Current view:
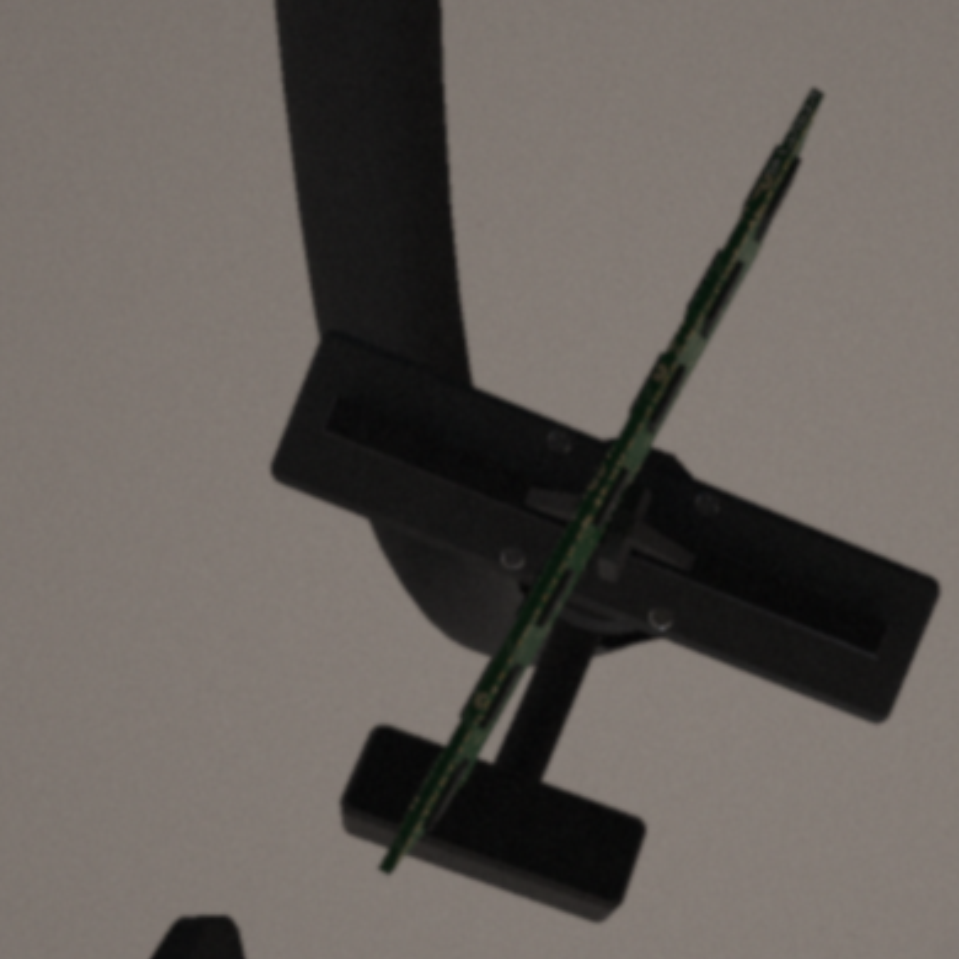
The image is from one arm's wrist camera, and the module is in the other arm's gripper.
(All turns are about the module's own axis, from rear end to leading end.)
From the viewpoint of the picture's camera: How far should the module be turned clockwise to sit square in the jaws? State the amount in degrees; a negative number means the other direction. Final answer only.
-7
